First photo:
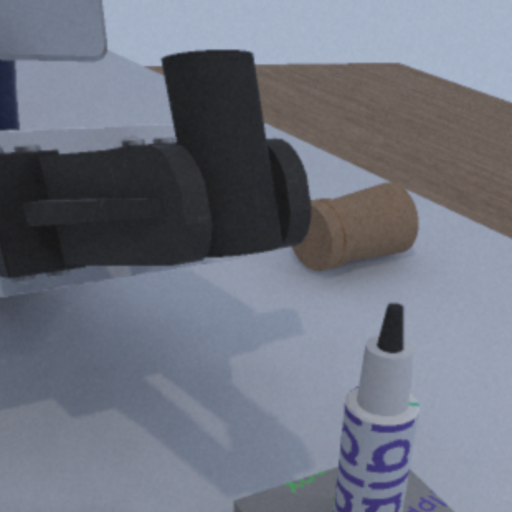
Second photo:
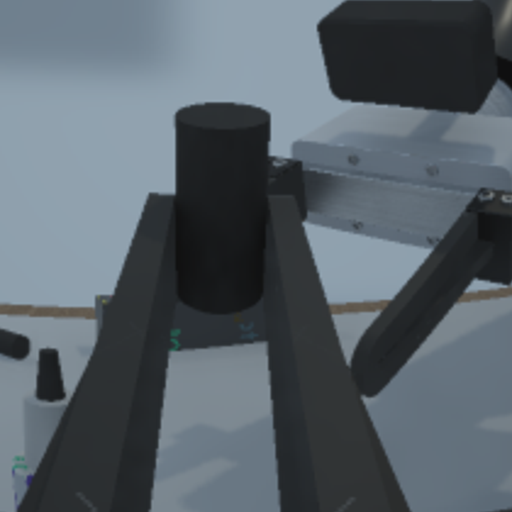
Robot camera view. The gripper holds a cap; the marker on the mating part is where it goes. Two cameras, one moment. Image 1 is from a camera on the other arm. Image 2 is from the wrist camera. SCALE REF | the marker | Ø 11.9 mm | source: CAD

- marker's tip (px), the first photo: (395, 306)
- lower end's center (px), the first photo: (241, 251)
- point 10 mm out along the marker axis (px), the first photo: (401, 262)
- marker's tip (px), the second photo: (48, 350)
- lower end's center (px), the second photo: (219, 291)
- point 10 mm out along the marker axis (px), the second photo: (47, 300)
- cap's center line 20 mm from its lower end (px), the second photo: (221, 186)
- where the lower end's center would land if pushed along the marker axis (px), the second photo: (219, 368)
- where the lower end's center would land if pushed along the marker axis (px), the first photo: (240, 321)
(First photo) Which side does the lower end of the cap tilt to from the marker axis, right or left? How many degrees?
12.2° right
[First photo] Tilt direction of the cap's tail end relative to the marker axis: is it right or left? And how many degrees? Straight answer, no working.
12.2° left
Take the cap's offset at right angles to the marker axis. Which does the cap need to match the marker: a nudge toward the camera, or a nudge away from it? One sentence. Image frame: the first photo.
It needs a nudge away from the camera.
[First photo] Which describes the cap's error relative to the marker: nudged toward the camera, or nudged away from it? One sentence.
It's nudged toward the camera.
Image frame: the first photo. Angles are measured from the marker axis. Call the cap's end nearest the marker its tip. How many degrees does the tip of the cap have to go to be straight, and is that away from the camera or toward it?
16.9°, away from the camera
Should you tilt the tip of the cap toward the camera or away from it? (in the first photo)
away
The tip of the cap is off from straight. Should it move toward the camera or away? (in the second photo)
toward
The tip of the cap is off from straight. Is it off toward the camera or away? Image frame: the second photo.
away
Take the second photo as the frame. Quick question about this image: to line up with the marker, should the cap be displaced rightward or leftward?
It should be displaced leftward.
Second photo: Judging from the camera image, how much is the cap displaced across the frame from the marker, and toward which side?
31.0 mm toward the right
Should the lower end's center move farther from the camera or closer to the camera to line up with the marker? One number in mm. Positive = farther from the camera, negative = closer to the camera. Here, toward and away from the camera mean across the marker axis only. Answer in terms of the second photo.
11.0
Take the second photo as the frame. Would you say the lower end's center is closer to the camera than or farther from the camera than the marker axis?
closer
